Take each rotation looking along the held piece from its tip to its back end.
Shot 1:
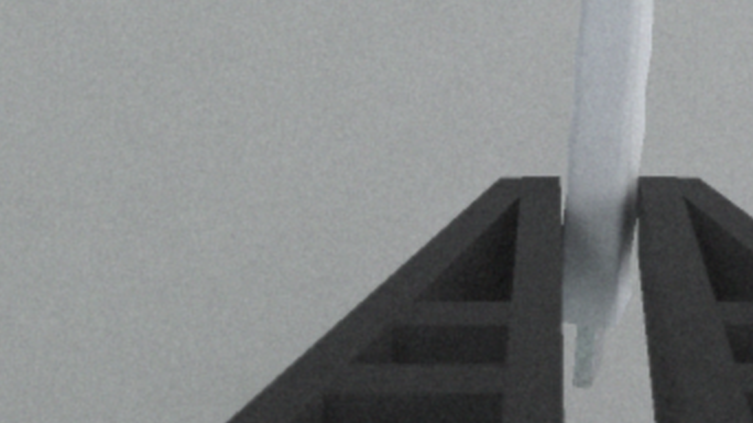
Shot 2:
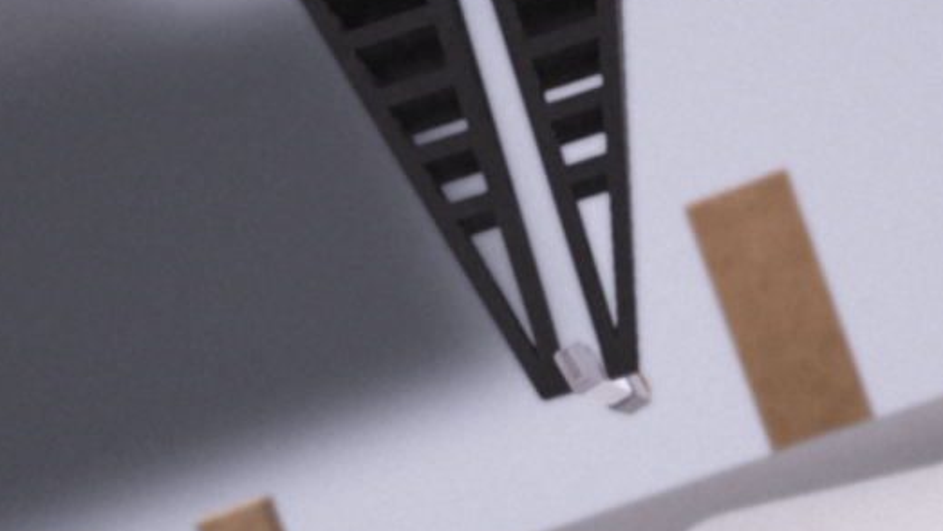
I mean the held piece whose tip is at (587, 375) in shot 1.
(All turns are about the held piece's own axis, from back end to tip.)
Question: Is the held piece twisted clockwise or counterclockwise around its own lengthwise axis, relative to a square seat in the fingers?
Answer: counterclockwise
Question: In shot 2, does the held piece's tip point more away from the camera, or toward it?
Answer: toward
